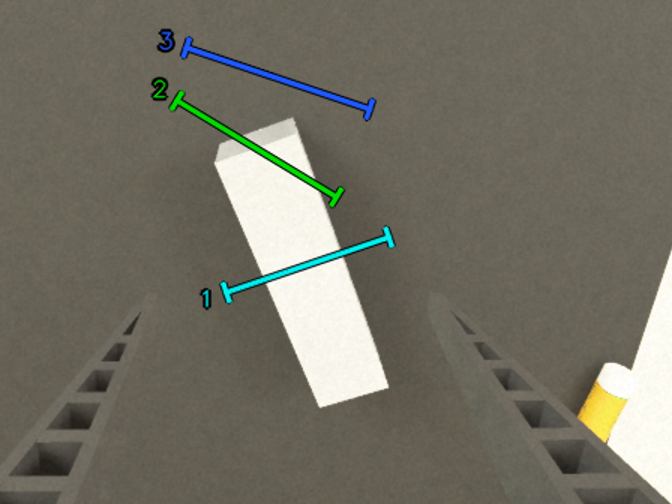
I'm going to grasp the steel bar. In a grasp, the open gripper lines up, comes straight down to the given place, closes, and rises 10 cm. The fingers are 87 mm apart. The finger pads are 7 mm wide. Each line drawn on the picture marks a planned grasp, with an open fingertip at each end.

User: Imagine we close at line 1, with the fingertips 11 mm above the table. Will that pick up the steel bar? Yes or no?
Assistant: Yes
